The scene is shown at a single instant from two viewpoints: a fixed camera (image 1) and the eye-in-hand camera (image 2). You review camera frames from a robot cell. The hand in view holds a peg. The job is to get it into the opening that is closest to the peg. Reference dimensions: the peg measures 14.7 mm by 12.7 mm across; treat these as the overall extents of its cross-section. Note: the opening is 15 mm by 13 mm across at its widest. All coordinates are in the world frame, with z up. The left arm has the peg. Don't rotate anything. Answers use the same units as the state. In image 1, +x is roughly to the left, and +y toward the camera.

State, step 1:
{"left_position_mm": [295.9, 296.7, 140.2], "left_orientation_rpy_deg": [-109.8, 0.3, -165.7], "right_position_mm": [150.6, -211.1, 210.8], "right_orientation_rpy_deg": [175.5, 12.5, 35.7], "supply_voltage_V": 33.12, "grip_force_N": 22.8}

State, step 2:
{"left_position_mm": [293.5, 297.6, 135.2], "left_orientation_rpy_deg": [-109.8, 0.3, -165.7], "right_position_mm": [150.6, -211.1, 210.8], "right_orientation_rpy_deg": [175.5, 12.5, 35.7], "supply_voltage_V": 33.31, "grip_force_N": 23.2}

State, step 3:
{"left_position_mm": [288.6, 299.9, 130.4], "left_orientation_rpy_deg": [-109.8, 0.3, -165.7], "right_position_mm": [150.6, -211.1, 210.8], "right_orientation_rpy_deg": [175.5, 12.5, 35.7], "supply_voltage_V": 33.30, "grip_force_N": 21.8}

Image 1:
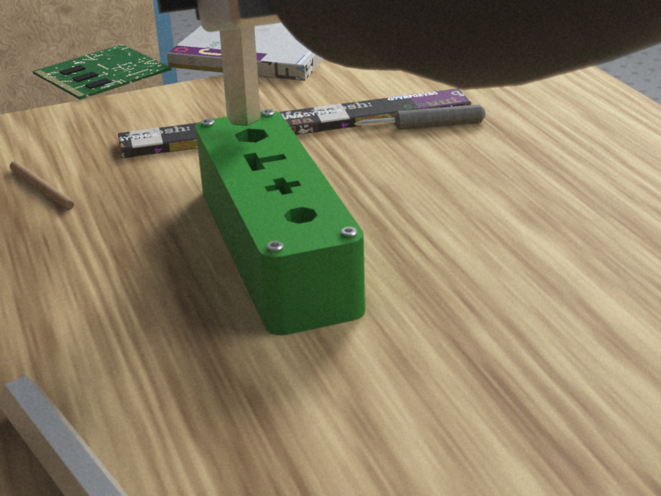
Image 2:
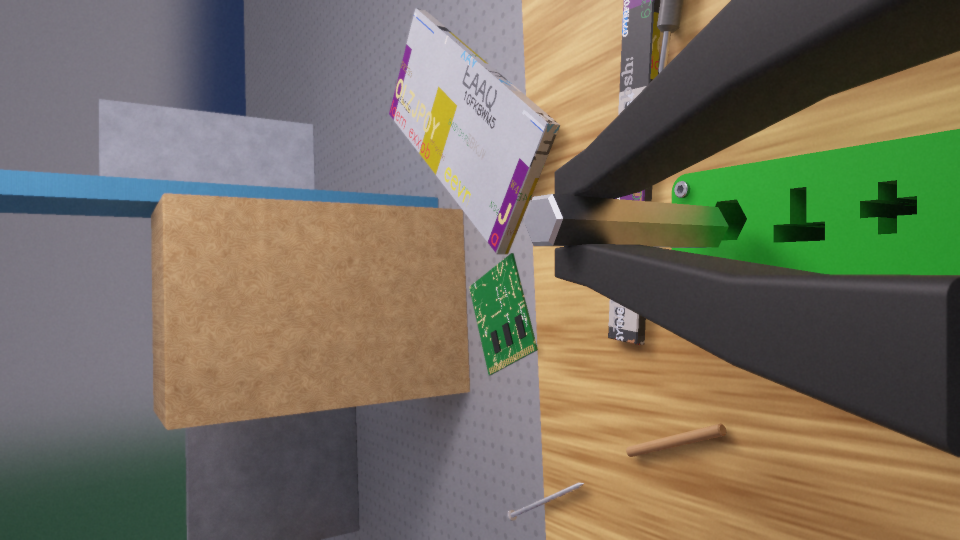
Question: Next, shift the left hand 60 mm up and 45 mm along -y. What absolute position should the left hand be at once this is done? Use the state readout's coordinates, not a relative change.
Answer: [288.6, 254.9, 190.4]
